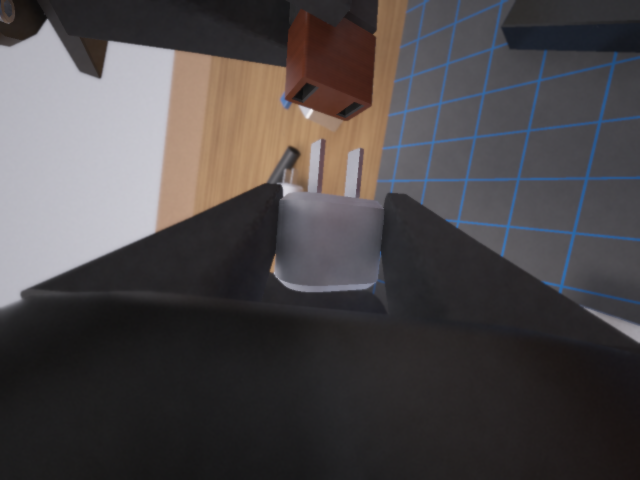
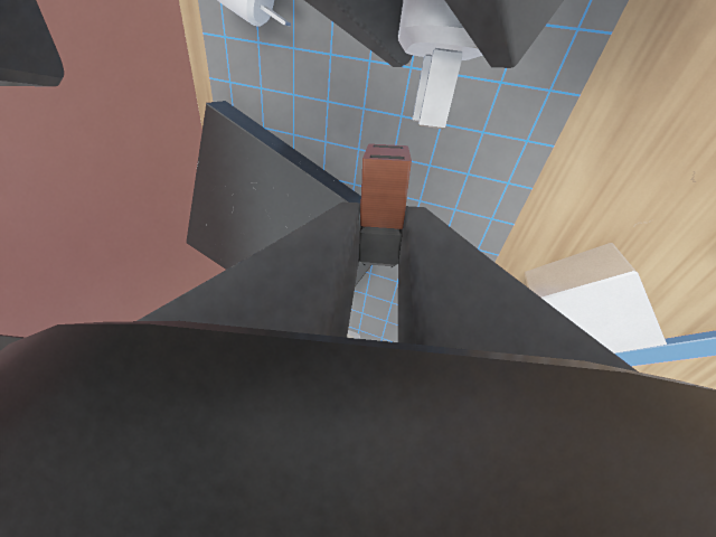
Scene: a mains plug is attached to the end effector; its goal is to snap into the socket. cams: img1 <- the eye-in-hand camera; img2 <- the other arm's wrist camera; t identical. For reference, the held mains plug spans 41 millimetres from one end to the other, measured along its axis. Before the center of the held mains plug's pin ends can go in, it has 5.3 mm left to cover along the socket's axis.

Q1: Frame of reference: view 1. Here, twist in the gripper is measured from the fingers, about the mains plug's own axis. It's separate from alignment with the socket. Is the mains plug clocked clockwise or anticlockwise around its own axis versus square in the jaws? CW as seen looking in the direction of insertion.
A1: clockwise
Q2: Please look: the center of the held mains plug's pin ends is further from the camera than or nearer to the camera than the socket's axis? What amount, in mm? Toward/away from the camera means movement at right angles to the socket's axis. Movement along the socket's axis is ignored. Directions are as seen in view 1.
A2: 13.3 mm further
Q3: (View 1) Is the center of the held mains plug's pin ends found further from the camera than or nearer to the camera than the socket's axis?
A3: further
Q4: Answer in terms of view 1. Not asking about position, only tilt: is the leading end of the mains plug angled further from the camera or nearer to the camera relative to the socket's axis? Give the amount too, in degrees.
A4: 4 degrees nearer
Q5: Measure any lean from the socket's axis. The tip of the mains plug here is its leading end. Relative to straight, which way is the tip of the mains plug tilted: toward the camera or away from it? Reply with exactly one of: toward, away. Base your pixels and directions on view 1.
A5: toward
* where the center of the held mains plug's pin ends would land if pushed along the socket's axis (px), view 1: [339, 127]
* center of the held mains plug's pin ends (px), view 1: [338, 145]
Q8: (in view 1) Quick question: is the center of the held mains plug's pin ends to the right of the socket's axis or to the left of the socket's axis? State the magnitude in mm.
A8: 3.2 mm right
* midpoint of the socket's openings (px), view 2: [387, 151]
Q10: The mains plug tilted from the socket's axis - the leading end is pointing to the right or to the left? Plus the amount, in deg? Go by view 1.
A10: 1 degree right
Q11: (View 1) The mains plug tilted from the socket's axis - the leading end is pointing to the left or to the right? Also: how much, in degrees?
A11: 1 degree right
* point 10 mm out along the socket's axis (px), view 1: [325, 144]
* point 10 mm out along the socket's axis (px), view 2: [391, 104]
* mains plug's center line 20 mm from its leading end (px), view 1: [332, 214]
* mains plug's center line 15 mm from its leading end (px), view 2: [442, 53]
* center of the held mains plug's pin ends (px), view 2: [426, 124]
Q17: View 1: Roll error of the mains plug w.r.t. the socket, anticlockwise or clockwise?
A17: anticlockwise
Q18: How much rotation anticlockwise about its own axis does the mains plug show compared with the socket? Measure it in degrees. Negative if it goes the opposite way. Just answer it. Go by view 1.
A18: 4
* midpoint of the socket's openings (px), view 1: [328, 102]
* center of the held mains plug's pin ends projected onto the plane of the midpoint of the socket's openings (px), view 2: [423, 146]
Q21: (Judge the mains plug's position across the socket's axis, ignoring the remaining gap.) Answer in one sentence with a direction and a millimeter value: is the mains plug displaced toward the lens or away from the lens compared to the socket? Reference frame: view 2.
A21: It is displaced 10.3 mm away from the lens.
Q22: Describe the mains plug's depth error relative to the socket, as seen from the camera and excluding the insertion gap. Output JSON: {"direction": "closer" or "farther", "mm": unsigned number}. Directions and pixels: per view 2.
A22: {"direction": "farther", "mm": 10.3}
